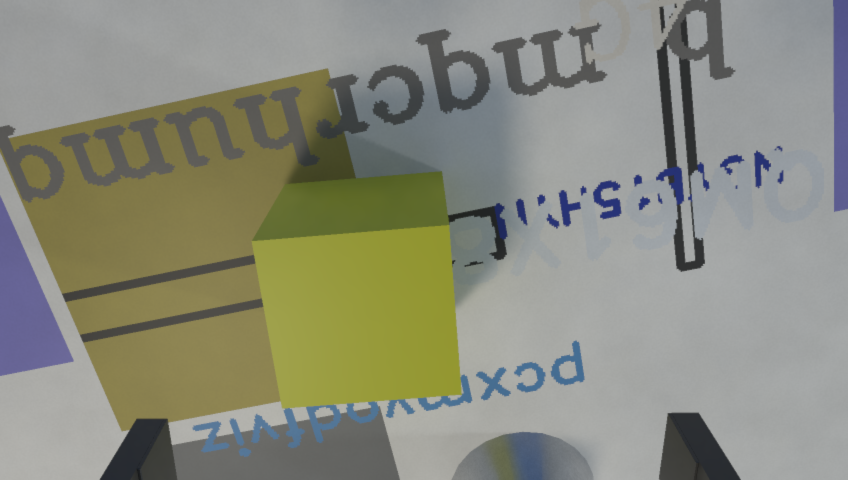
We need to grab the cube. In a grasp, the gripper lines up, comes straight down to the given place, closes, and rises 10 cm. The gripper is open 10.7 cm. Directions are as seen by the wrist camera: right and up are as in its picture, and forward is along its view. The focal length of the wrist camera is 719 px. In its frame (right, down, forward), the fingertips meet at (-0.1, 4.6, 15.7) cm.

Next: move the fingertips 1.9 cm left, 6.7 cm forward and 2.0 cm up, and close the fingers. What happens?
It's held firmly, and lifts cleanly.

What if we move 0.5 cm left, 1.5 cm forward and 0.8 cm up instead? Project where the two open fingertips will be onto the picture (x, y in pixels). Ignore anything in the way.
(173, 400) and (622, 395)
